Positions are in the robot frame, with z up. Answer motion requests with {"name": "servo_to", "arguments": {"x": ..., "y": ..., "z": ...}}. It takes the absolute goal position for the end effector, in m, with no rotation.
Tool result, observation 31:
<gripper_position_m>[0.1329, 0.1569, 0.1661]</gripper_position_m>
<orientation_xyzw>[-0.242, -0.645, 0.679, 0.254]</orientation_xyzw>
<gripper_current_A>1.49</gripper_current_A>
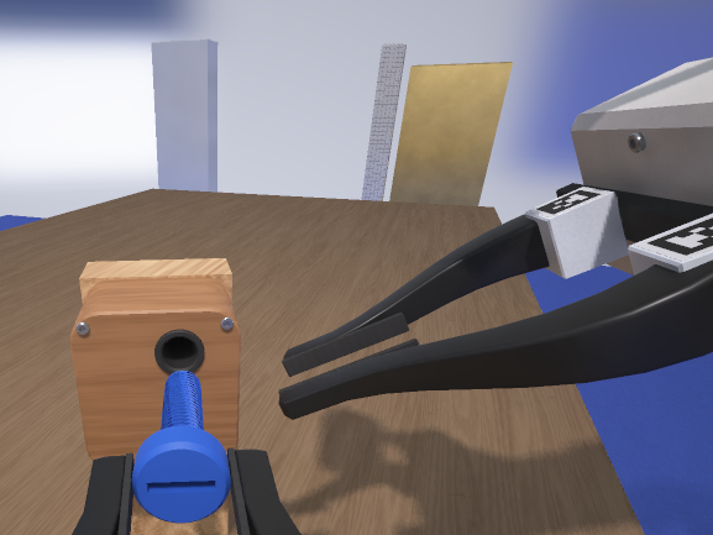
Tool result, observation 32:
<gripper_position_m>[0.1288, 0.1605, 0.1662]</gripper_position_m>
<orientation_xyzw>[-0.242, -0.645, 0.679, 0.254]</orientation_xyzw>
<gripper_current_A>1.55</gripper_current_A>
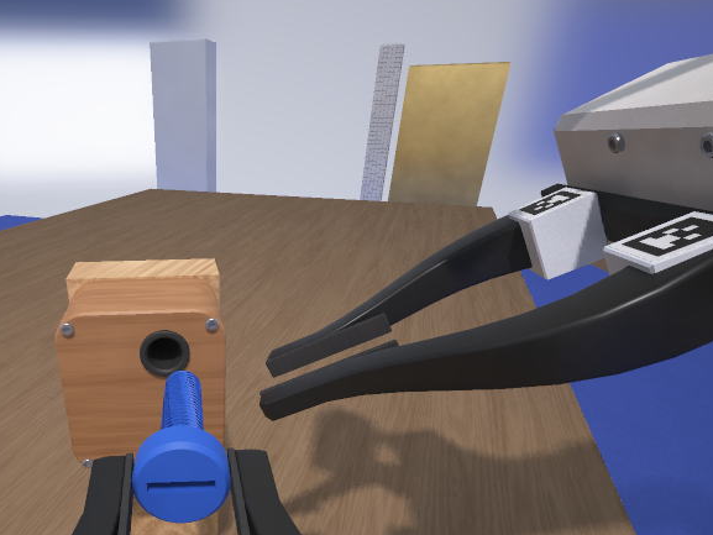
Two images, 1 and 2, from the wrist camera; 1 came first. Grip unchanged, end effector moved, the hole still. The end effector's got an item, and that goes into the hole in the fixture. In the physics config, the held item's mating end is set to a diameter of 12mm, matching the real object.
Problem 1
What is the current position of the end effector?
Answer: [0.1288, 0.1605, 0.1662]

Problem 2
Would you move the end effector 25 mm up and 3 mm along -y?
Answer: {"name": "servo_to", "arguments": {"x": 0.1288, "y": 0.1575, "z": 0.1912}}
